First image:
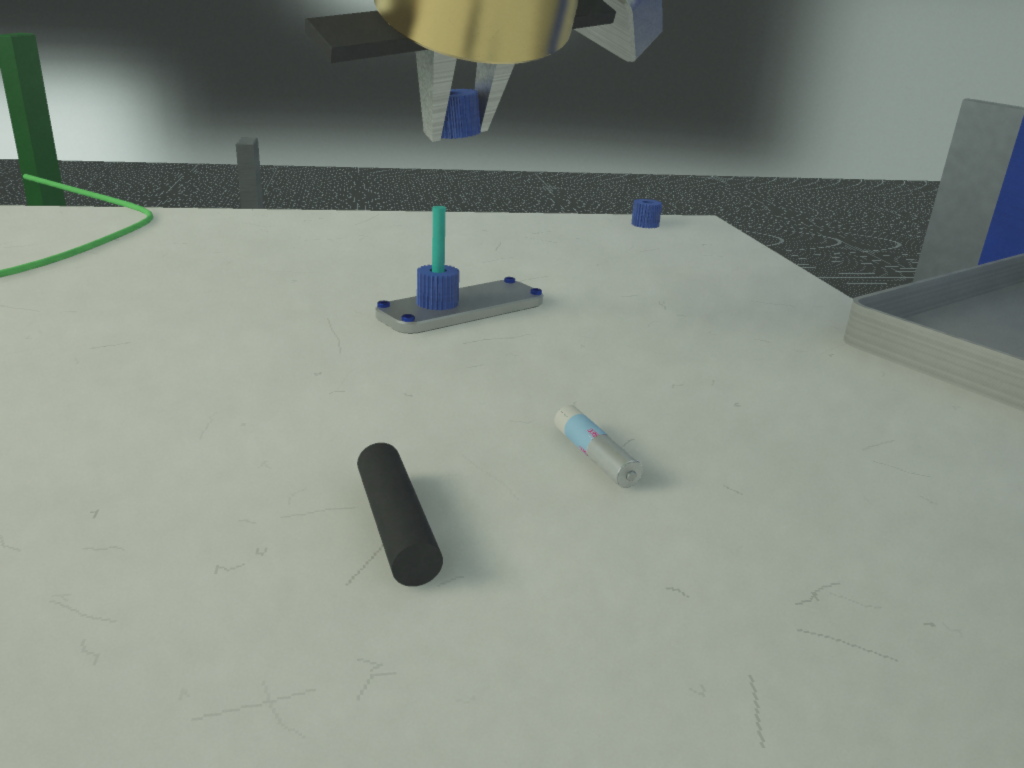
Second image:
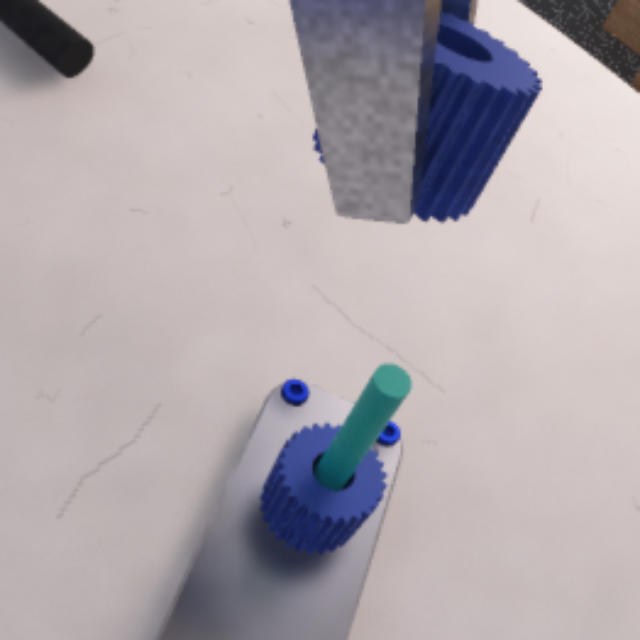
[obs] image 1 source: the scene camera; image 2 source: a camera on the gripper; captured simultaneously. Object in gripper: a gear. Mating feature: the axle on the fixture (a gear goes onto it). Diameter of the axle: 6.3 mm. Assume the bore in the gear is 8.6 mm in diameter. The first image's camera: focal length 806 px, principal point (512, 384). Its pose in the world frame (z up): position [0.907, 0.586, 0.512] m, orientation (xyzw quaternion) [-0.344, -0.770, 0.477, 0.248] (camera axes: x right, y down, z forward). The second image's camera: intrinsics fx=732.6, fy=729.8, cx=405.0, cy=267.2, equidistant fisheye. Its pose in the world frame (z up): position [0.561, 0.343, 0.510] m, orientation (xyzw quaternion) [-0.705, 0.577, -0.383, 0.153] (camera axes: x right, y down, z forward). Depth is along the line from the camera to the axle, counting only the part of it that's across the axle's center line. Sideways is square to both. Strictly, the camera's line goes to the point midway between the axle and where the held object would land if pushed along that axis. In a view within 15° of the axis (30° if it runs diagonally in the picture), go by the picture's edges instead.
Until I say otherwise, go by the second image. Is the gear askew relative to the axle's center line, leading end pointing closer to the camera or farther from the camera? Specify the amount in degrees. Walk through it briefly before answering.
If it were straight, the gear would be seen about 55° from end-on
It's seen about 63° from end-on
Its rear end leans 63 - 55 = 8° farther from the camera, so its leading end points closer to the camera
=> 8° closer

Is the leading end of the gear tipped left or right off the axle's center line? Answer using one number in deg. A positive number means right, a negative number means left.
0
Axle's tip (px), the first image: (439, 207)
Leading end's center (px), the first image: (457, 133)
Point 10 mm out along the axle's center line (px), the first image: (439, 186)
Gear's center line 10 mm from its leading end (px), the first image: (455, 110)
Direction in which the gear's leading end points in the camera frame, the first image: [0.06, 0.87, 0.49]
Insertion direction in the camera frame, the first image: [-0.05, 0.91, 0.42]
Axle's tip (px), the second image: (393, 380)
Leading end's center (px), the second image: (395, 166)
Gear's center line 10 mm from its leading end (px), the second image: (430, 97)
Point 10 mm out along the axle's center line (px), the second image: (417, 342)
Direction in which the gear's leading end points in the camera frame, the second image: [-0.40, 0.73, 0.55]
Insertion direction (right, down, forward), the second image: [-0.36, 0.66, 0.66]
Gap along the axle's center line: 36.2 mm
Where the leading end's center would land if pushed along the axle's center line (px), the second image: (311, 342)
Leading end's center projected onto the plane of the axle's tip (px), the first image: (455, 213)
